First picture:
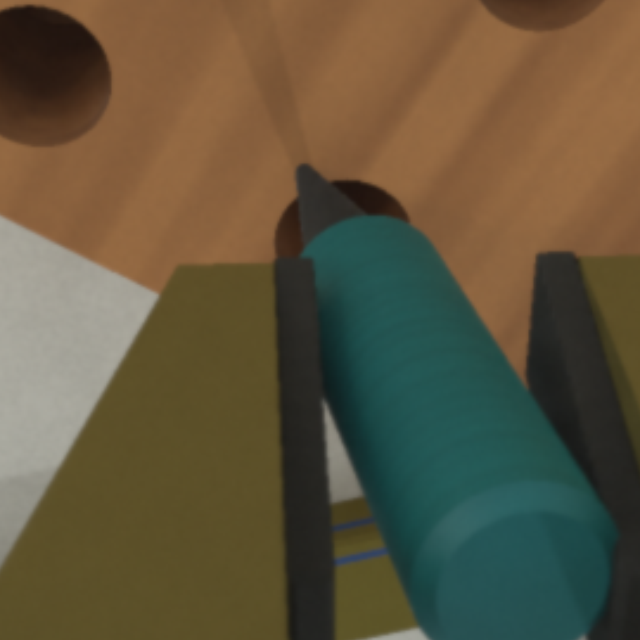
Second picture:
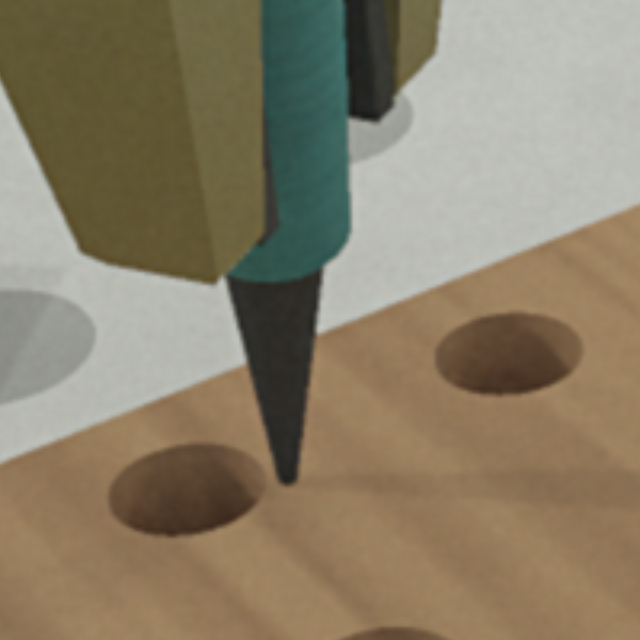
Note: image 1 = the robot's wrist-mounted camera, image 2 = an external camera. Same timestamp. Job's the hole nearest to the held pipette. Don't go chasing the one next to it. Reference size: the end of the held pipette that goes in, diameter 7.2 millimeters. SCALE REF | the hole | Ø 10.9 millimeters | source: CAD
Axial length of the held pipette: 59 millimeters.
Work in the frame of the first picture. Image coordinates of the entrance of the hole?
(343, 242)
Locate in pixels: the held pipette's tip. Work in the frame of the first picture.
(304, 172)
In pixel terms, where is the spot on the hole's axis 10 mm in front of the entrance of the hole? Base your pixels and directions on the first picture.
(350, 311)
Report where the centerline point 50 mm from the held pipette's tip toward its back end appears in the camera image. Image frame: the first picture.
(473, 495)
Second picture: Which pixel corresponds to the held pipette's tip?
(287, 478)
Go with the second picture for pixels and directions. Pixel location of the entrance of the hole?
(187, 489)
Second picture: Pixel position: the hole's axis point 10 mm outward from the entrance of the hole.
(168, 368)
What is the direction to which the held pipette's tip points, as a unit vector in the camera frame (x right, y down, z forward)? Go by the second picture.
[-0.04, 0.73, 0.69]
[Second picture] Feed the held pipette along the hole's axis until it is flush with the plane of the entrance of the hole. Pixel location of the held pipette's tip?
(288, 481)
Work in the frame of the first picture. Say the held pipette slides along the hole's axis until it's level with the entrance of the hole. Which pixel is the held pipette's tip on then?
(304, 170)
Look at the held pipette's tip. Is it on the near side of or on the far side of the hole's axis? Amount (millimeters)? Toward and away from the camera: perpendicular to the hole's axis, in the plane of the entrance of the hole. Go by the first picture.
Near side, 6.4 mm
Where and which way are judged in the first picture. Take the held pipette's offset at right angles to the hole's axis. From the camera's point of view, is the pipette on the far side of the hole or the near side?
The near side
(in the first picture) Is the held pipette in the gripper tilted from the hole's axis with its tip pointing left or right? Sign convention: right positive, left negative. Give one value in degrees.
-8.8
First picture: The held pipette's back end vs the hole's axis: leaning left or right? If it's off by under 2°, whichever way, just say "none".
Right
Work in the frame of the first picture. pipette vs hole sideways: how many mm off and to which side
2.6 mm, left
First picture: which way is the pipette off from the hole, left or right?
left
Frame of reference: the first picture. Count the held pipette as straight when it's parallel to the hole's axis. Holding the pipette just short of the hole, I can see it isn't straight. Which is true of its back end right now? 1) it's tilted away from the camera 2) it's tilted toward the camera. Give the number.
2
